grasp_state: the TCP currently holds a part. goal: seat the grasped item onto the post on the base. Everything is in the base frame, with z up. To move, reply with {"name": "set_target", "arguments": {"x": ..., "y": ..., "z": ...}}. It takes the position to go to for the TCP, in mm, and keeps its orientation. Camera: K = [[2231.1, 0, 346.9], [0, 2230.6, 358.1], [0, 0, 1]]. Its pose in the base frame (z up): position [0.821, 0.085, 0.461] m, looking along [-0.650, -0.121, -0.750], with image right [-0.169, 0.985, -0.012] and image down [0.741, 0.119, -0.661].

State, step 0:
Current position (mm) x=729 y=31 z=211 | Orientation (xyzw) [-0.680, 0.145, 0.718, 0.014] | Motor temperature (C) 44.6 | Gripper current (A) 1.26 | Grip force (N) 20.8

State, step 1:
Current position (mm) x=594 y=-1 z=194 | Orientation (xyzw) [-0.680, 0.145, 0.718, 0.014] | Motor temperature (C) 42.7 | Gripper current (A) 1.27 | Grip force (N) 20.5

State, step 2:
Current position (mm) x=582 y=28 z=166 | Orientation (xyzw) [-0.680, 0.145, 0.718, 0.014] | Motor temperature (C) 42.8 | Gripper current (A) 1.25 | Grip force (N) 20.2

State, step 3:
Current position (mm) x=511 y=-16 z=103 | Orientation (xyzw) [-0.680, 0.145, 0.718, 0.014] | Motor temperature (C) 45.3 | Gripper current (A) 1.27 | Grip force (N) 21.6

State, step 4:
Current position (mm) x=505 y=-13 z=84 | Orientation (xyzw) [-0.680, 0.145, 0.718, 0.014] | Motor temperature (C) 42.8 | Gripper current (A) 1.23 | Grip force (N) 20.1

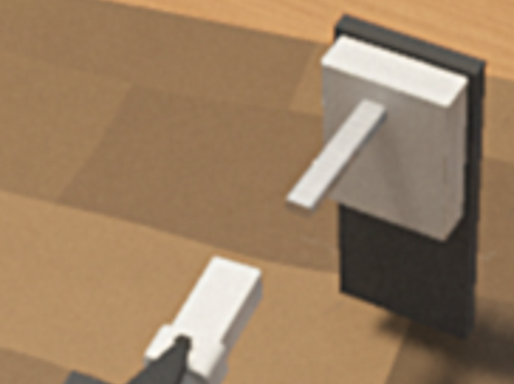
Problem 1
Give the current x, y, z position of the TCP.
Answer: x=505 y=-13 z=84

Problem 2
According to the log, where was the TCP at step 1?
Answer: x=594 y=-1 z=194

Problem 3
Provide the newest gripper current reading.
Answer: 1.23 A

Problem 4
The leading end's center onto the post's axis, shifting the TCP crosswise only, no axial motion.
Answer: {"name": "set_target", "arguments": {"x": 505, "y": -11, "z": 84}}
